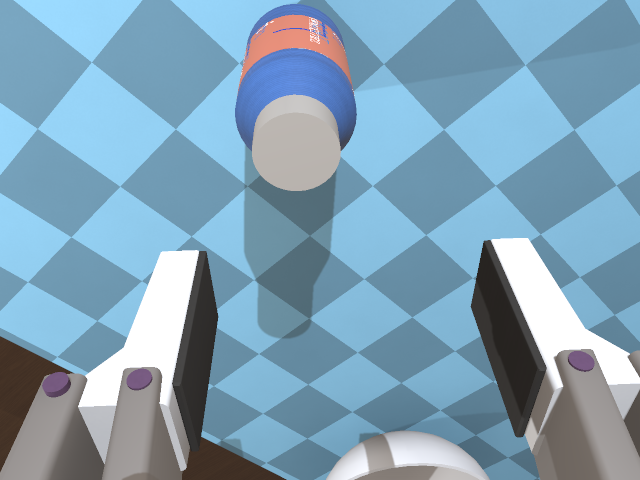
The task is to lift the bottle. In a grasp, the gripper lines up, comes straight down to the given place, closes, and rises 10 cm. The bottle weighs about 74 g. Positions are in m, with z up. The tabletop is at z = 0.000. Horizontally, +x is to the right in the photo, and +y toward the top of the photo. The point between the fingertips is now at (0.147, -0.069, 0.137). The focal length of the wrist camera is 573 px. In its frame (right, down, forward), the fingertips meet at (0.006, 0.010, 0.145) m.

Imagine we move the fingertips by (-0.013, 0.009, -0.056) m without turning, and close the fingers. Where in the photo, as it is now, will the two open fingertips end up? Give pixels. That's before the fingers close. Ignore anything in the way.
(188, 147) and (396, 139)

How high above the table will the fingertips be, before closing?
0.081 m

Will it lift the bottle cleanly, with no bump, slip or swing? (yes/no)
yes

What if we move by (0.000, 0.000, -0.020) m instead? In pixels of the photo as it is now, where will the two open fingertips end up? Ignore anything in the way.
(221, 235) and (458, 226)

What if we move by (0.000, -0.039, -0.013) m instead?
(231, 348) and (445, 339)
